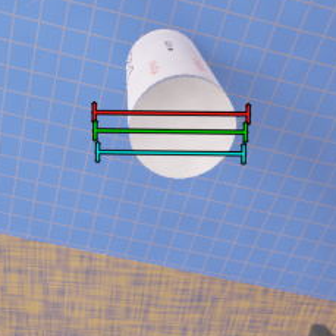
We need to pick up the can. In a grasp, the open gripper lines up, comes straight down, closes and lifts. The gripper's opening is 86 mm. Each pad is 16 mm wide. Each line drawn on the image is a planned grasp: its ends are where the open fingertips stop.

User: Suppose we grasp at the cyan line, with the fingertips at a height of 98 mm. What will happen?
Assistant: It slips out as the fingers close.
